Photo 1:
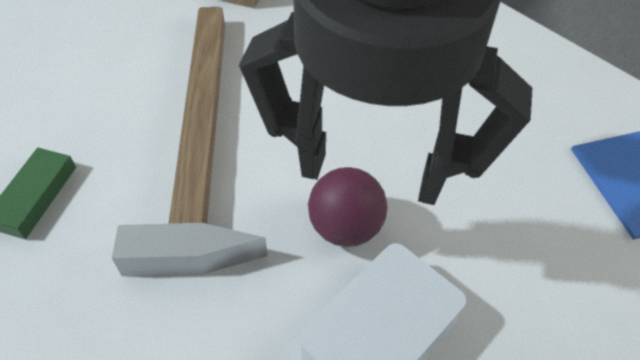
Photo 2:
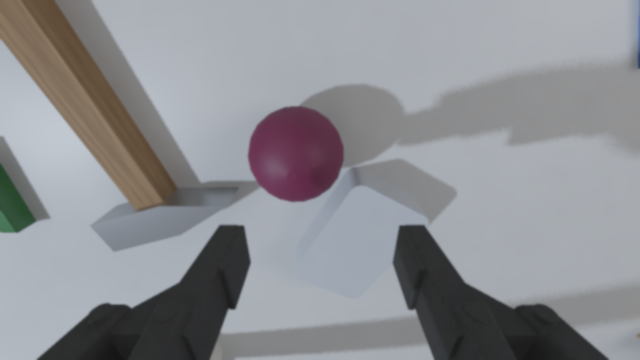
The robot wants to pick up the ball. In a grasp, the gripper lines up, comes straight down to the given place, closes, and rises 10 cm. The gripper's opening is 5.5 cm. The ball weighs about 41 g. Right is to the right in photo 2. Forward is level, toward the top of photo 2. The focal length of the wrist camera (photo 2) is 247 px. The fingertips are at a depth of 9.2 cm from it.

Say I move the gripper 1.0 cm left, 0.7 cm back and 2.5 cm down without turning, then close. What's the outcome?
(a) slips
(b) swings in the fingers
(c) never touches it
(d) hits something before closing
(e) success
c

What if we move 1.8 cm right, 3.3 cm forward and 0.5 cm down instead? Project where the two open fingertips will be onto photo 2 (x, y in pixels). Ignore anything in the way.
[292, 157] and [460, 156]

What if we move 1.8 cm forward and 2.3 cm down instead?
[256, 175] and [386, 175]
